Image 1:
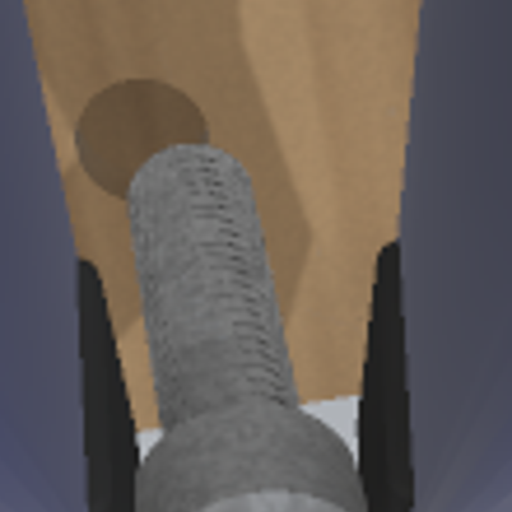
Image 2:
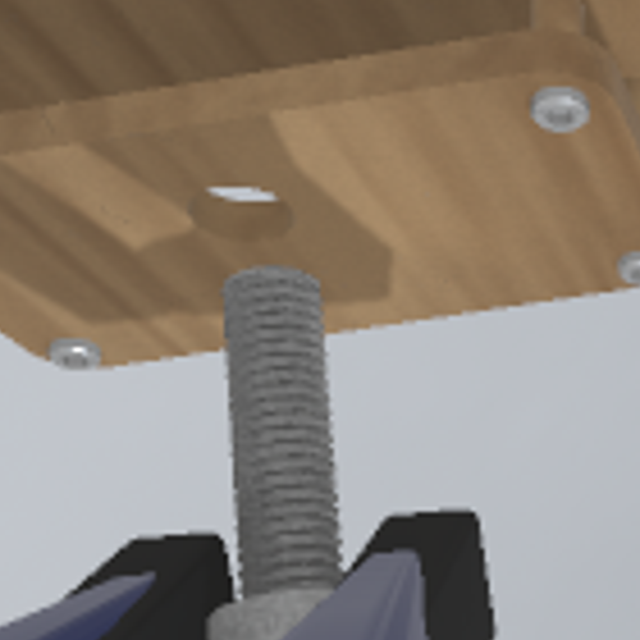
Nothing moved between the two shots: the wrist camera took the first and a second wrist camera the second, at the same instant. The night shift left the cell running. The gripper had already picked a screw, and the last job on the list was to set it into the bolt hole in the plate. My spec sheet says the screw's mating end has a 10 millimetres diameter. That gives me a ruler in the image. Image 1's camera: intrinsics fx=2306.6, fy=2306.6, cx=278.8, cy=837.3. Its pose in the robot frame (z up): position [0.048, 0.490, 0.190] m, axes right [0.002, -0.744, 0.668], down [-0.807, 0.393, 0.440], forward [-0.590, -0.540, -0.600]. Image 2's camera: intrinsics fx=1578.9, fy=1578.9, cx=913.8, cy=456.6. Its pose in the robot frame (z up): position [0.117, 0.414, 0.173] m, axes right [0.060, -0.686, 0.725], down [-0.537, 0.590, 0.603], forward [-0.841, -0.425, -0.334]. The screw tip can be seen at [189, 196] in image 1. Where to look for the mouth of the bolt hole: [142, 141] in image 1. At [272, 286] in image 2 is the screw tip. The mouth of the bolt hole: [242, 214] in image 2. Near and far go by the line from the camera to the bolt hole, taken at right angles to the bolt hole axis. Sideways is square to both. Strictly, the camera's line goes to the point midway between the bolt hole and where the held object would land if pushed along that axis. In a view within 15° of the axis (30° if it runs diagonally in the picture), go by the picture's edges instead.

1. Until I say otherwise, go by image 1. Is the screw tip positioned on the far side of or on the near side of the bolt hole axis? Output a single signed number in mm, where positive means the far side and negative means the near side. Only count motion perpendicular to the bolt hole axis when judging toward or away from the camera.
0

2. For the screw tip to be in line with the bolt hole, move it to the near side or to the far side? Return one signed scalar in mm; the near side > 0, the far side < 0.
0
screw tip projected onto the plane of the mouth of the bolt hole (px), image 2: [276, 211]
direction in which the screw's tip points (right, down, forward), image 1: [-0.13, -0.74, 0.66]

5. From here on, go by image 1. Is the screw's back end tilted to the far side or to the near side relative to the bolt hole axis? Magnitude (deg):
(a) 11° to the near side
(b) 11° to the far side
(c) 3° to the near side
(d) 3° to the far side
d

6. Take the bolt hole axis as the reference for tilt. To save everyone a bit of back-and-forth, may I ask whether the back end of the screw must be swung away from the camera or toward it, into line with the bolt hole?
Toward

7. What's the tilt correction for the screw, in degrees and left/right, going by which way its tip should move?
5° right

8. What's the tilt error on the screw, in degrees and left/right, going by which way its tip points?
5° left
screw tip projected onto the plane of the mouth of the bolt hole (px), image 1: [187, 138]
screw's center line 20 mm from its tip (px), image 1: [218, 352]
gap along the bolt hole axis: 9 mm
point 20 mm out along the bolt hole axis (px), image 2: [230, 380]

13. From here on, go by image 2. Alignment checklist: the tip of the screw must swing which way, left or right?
right

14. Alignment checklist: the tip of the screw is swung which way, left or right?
left

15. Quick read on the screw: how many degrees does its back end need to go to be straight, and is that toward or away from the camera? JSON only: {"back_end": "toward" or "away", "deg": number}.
{"back_end": "toward", "deg": 2}
